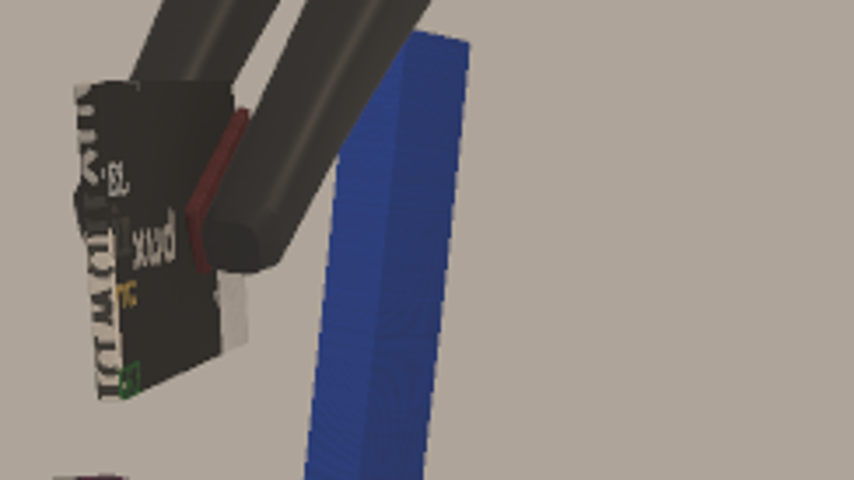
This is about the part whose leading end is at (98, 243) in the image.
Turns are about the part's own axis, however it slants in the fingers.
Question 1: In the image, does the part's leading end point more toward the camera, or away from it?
Toward
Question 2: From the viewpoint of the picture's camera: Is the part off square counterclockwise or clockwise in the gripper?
Counterclockwise
